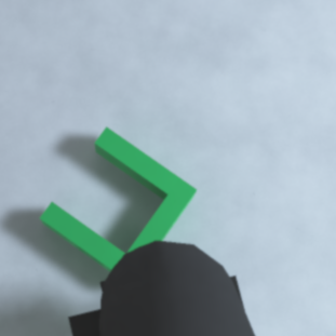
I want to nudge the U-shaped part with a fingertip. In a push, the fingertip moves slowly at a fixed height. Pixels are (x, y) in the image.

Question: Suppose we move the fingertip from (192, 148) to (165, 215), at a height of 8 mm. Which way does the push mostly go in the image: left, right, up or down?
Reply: down

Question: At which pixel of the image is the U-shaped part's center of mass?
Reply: (127, 213)

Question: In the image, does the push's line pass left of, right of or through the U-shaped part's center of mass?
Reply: Right of it

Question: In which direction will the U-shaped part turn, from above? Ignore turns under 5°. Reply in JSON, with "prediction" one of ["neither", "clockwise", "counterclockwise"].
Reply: {"prediction": "clockwise"}
